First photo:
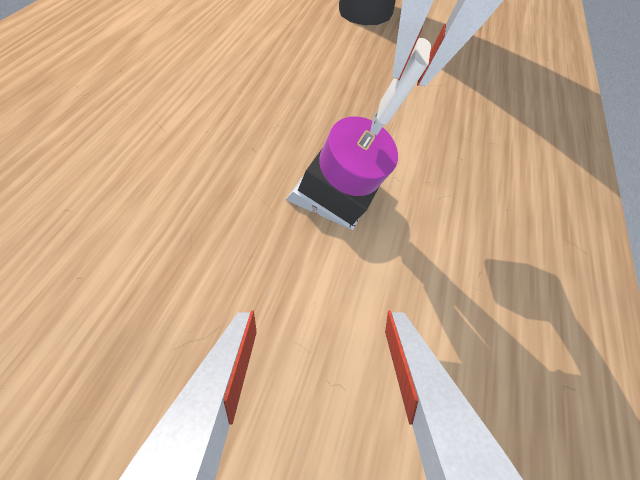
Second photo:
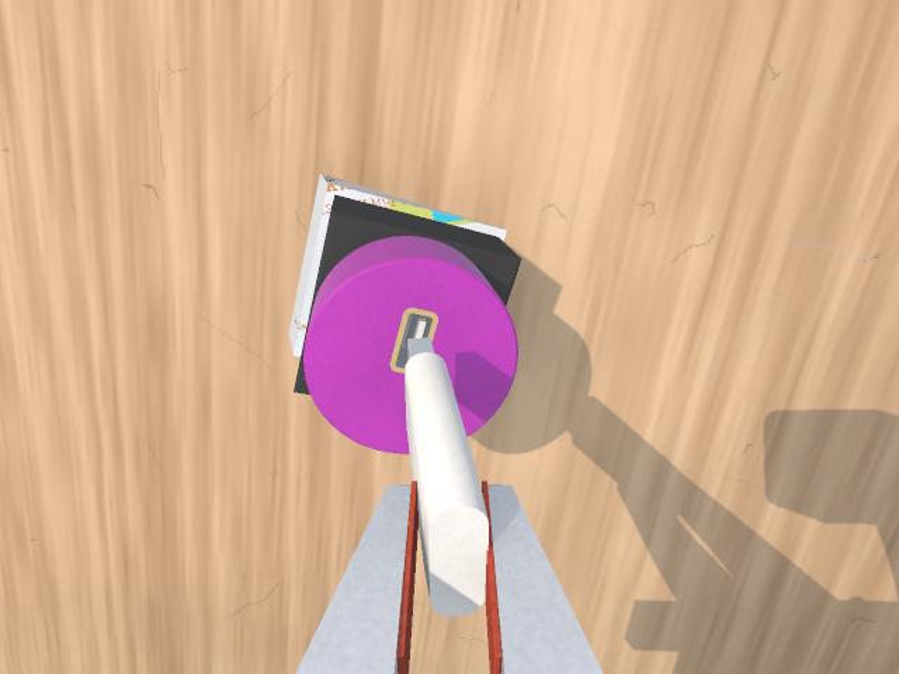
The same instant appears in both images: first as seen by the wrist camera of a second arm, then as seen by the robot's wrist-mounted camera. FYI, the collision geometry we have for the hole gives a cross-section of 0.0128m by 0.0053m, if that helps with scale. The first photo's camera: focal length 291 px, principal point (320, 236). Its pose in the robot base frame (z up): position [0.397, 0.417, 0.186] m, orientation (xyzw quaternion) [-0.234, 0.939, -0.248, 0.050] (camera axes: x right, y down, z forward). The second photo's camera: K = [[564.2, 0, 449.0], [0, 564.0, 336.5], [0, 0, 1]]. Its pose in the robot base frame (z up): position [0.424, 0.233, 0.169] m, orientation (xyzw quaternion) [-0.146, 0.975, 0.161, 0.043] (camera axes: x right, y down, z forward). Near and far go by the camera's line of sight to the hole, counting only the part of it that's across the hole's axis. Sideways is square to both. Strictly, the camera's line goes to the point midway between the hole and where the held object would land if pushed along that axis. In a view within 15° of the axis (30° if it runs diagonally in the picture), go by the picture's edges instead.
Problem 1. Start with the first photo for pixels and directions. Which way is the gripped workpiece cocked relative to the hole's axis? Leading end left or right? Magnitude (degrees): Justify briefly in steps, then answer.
Leading end at (374, 126)
30 mm back along its center line: (400, 87)
If it were straight, that would be at (401, 85)
The difference has a component of 0.0 px right
At about 1.99 px/mm, that's 0.0 / 1.99 = 0.0 mm
Its tail end leans asin(0.0 / 30) = 0° that way
Answer: 0°
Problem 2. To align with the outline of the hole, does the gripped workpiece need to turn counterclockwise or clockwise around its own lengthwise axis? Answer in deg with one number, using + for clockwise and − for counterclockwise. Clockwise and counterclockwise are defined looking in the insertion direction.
16
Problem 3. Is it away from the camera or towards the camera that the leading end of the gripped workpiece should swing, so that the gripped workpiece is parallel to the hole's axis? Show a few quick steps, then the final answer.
If it were straight, the gripped workpiece would be seen about 49° from end-on
It's seen about 46° from end-on
Its tail end leans 49 - 46 = 3° towards the camera, so its leading end points away from the camera
Answer: towards
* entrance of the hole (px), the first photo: (366, 139)
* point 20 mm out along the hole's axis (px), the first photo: (380, 117)
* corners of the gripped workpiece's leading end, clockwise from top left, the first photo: (372, 117), (379, 120), (376, 135), (369, 132)
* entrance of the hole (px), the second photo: (413, 342)
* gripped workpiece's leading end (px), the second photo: (419, 365)
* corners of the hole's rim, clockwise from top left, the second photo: (409, 312), (433, 317), (418, 371), (394, 366)
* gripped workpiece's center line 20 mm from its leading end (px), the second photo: (430, 421)
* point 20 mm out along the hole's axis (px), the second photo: (423, 384)
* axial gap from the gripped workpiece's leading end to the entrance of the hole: 12.1 mm
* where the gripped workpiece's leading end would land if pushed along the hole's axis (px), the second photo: (414, 341)
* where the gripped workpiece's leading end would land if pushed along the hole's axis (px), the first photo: (366, 139)
